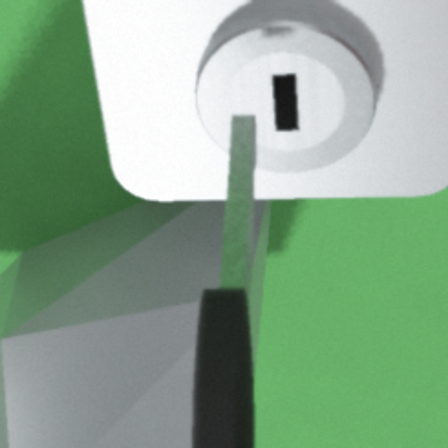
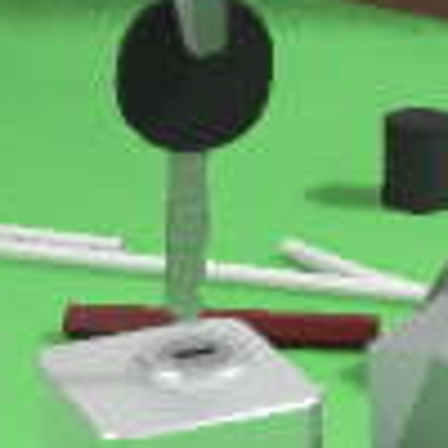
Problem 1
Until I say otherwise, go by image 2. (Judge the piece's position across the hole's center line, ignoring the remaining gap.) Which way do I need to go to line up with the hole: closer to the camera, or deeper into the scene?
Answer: Deeper into the scene.
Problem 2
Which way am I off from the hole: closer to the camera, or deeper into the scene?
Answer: Closer to the camera.
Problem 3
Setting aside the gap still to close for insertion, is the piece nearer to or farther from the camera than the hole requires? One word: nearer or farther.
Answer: nearer
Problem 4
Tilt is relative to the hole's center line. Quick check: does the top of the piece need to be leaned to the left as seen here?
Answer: Yes.
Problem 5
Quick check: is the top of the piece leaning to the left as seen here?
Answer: No.
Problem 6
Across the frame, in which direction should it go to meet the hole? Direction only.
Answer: right
